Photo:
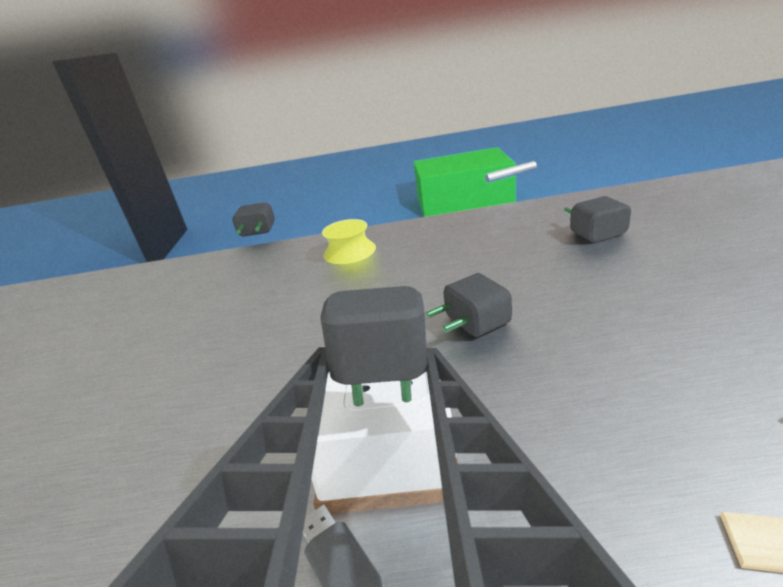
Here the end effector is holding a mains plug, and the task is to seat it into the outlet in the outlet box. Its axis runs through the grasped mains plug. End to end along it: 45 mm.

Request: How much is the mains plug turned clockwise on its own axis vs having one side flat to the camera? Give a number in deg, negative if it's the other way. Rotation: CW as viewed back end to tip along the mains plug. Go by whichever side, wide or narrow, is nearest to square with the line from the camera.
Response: 4

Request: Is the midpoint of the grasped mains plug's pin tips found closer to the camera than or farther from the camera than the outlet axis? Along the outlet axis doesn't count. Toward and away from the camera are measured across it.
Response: Closer

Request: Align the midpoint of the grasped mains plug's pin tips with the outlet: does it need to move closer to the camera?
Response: No

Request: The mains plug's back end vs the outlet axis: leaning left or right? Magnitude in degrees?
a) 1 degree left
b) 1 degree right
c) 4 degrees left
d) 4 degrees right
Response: d

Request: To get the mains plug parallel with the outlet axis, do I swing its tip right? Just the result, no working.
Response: Yes

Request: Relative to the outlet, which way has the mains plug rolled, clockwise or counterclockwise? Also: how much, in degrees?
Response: Counterclockwise, 1 degree
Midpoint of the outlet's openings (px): (385, 386)
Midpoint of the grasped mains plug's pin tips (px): (382, 402)
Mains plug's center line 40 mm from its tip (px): (373, 312)
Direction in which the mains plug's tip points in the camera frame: [0.08, 0.91, 0.42]
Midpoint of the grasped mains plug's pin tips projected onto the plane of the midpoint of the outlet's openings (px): (385, 417)
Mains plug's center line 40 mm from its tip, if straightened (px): (365, 312)
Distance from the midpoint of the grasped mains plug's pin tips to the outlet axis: 20.9 mm
